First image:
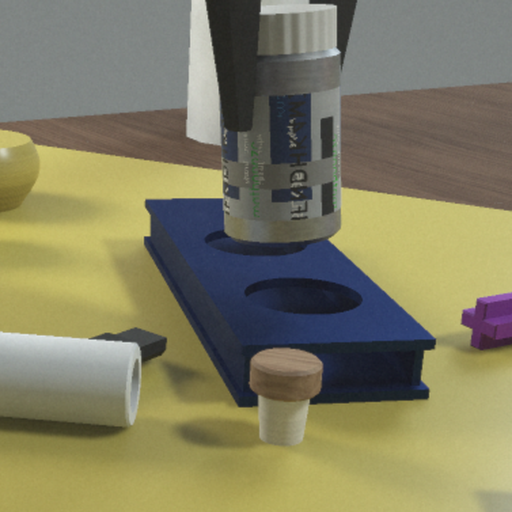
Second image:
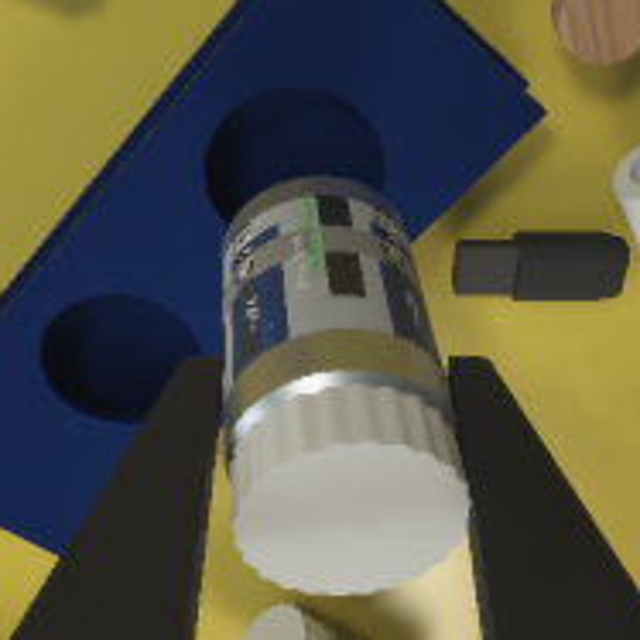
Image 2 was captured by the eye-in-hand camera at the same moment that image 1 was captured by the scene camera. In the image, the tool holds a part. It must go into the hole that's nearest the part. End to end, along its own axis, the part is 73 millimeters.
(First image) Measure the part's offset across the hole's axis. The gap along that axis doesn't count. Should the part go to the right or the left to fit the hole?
It should go to the right.
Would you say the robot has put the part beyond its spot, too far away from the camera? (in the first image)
Yes
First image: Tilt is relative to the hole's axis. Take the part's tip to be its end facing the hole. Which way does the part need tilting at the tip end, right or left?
Left
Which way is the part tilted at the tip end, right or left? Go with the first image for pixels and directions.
Right
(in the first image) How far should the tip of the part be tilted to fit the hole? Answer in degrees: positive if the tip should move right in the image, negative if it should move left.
-5°
